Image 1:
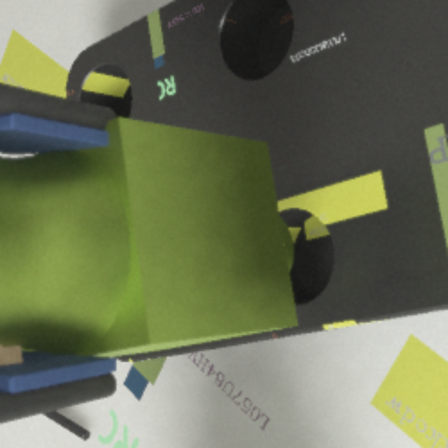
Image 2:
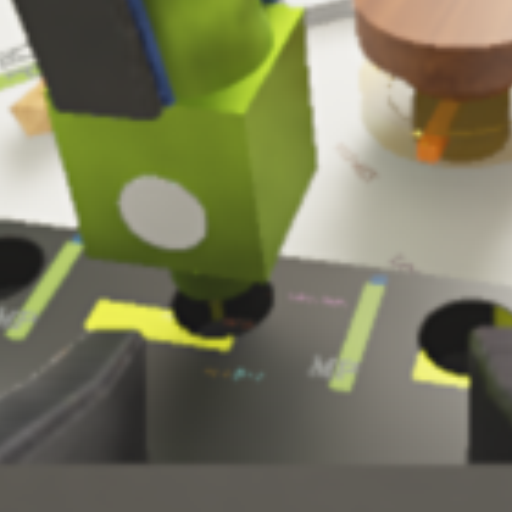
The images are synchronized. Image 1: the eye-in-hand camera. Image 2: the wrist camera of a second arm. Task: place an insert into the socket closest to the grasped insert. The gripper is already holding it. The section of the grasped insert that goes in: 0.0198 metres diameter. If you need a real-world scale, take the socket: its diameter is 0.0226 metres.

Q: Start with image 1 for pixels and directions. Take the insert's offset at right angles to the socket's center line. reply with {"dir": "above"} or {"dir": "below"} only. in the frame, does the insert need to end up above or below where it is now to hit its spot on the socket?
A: {"dir": "below"}

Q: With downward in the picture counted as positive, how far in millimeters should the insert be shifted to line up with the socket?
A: +1.2 mm
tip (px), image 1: (259, 251)
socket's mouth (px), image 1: (291, 256)
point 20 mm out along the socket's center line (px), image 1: (237, 256)
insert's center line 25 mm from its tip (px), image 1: (182, 251)
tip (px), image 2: (217, 269)
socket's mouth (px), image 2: (222, 301)
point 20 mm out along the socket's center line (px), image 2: (210, 232)
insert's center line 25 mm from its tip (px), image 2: (201, 177)
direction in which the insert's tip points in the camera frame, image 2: [0.04, 0.80, 0.60]
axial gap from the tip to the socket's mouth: 10.9 mm
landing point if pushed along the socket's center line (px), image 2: (223, 306)
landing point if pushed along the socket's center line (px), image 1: (288, 251)

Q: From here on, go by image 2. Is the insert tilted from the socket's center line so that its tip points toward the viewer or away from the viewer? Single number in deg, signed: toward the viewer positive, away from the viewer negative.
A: 0
